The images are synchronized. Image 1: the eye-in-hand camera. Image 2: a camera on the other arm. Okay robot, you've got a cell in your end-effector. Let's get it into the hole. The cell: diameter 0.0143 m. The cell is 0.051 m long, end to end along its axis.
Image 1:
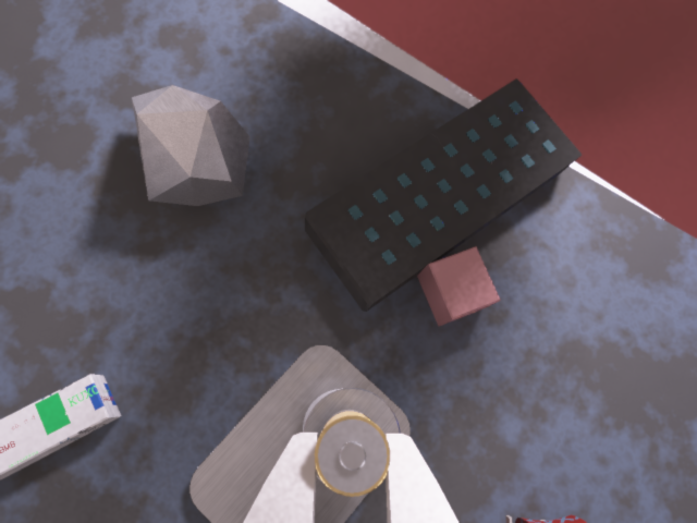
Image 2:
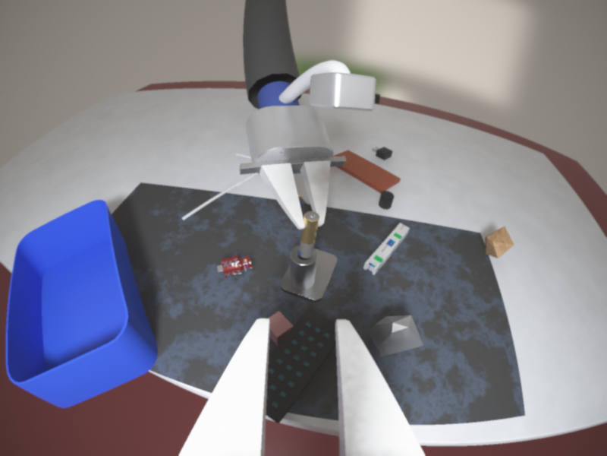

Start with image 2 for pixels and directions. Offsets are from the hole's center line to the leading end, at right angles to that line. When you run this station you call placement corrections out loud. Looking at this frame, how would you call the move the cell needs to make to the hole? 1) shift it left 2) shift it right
1

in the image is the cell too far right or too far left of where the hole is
too far right

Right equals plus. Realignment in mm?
-1.6 mm

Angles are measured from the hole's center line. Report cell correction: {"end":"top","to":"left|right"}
{"end":"top","to":"left"}
